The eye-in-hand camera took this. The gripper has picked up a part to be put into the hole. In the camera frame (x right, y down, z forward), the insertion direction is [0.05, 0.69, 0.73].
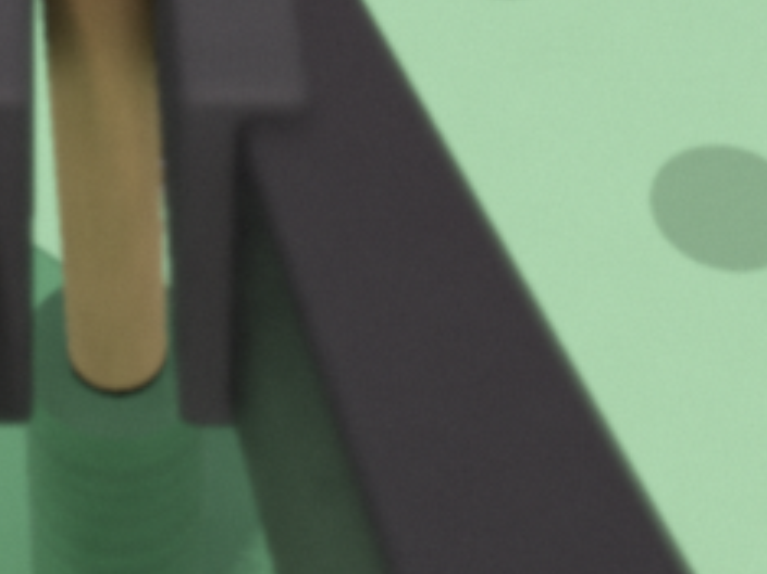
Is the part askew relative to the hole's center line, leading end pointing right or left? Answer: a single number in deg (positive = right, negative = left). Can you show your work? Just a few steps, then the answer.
Leading end at x=117, y=344
30 mm back along its center line: x=104, y=112
If it were straight, that would be at x=116, y=93
The difference has a component of 12.0 px left
At about 15.92 px/mm, that's 12.0 / 15.92 = 0.8 mm
Its upper end leans asin(0.8 / 30) = 2° that way, so its leading end points right
=> 2
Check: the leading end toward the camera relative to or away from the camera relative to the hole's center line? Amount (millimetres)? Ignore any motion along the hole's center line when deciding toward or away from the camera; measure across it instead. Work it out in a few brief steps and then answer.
Leading end at x=117, y=344, hole at x=116, y=353
Gap along the axis ≈ 2.8 mm
Pushed straight in, it lands at x=117, y=365
Its miss has a component of 12.3 px toward the camera
Scale that way ≈ 12.25 px/mm
Offset = 12.3 / 12.25 = 1.0 mm
=> Toward, 1.0 mm
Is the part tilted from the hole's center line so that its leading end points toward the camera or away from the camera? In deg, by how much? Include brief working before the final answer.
If it were straight, the part would be seen about 31° from end-on
It's seen about 28° from end-on
Its upper end leans 31 - 28 = 3° toward the camera, so its leading end points away from the camera
=> Away, 3°
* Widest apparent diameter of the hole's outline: 100 px
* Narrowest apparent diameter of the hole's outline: 87 px
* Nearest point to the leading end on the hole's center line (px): x=116, y=332
